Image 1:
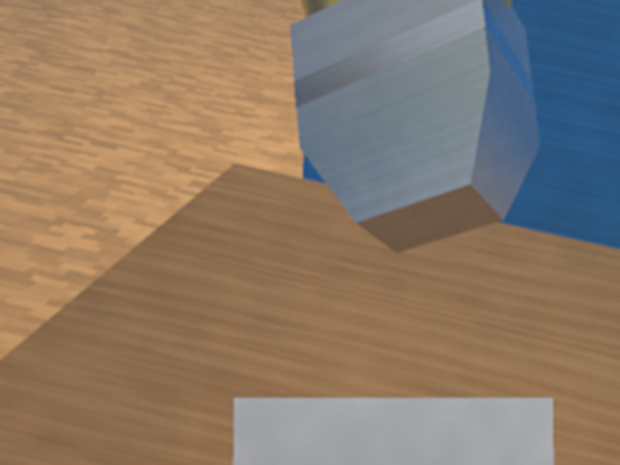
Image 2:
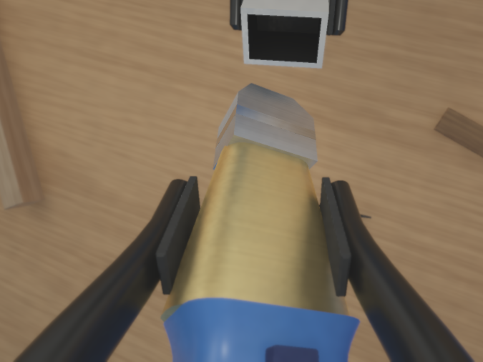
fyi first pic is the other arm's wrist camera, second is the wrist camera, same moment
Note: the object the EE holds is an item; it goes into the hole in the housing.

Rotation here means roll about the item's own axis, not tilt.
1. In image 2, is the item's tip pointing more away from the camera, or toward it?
Away
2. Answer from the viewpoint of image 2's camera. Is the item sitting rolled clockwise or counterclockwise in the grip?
Clockwise
